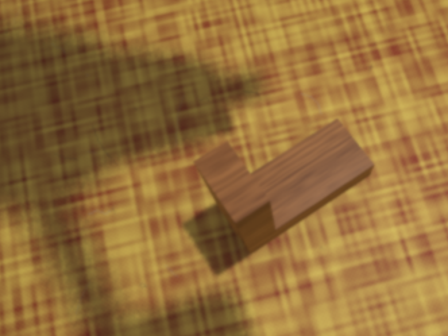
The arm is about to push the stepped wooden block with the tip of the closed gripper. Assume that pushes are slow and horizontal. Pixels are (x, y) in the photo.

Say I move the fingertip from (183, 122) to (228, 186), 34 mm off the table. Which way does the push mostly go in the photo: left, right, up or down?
down

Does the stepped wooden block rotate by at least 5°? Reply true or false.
true
